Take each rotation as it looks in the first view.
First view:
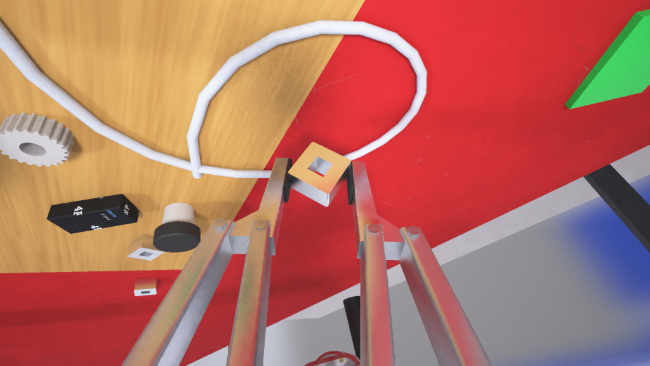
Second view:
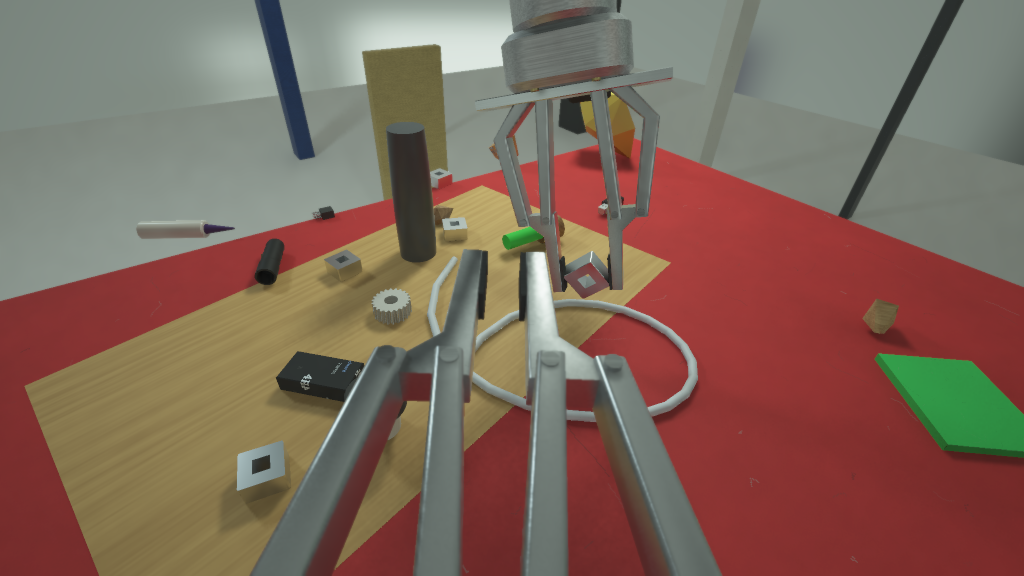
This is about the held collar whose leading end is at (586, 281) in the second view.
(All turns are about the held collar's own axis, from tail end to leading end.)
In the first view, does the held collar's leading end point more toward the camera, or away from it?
away
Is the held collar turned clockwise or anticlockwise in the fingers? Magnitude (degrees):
clockwise, 29°
